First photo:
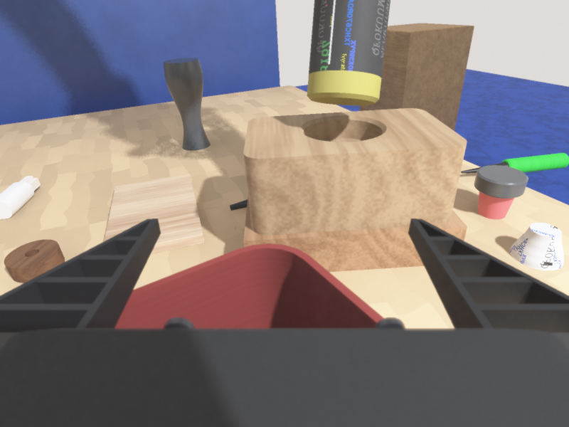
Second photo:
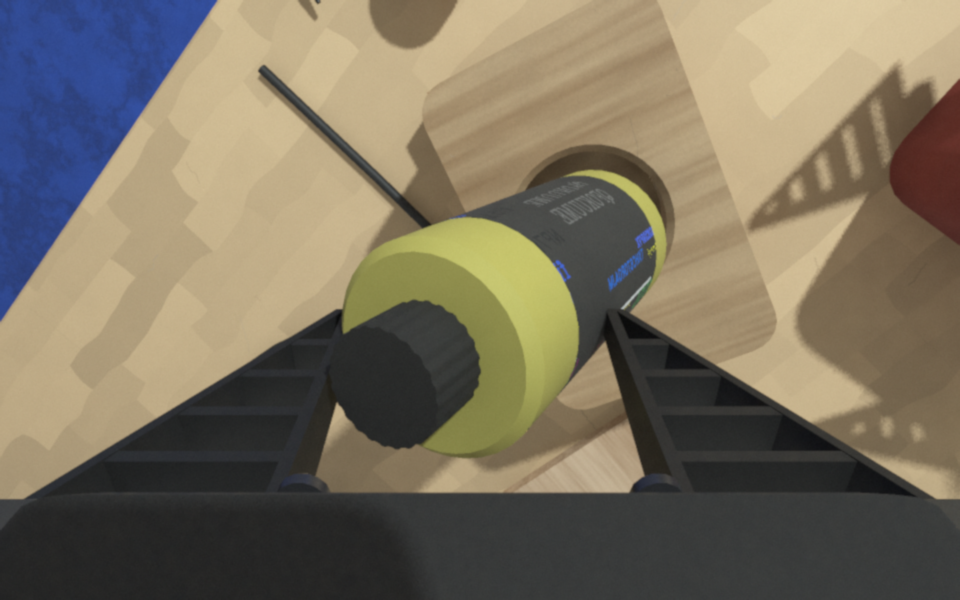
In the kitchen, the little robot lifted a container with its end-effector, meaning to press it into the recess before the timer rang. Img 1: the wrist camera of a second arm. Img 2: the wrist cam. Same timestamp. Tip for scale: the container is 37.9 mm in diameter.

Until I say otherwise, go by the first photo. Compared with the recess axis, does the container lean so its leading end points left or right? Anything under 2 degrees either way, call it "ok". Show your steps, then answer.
Leading end at [342, 101]
30 mm back along its center line: [348, 41]
If it were straight, that would be at [343, 39]
The difference has a component of 4.2 px right
At about 2.02 px/mm, that's 4.2 / 2.02 = 2.1 mm
Its tail end leans asin(2.1 / 30) = 4° that way, so its leading end points left
Answer: Left

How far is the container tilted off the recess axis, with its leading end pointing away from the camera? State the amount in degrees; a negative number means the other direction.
-20
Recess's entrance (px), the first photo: [342, 127]
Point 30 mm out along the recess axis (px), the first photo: [344, 70]
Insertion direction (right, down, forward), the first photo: [0.05, 0.86, 0.51]
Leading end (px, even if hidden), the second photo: [595, 241]
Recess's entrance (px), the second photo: [589, 229]
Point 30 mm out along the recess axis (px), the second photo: [593, 254]
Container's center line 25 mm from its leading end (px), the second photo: [560, 265]
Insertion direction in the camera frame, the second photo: [0.14, -0.31, 0.94]
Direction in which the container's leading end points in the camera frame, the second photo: [0.48, -0.30, 0.83]
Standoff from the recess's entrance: 14.3 mm
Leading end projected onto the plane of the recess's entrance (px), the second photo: [593, 230]
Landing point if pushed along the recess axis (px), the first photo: [341, 128]

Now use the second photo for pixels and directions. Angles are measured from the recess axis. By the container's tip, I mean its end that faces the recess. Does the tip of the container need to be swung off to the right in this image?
No.
